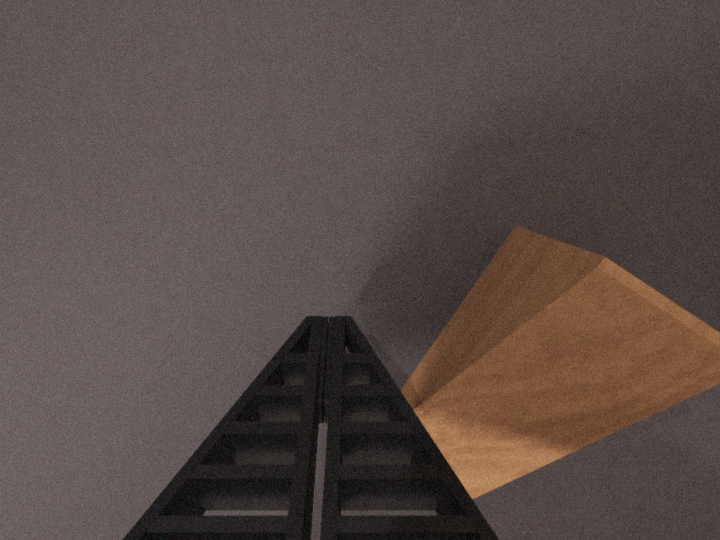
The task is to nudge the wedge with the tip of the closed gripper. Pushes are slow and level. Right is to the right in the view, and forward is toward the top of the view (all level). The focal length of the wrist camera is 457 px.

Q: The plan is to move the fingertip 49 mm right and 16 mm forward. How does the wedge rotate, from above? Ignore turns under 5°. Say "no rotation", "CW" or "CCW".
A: CW

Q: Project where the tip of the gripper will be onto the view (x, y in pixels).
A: [537, 264]

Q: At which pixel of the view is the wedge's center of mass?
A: [529, 361]

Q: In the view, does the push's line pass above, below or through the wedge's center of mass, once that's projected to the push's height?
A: Above it
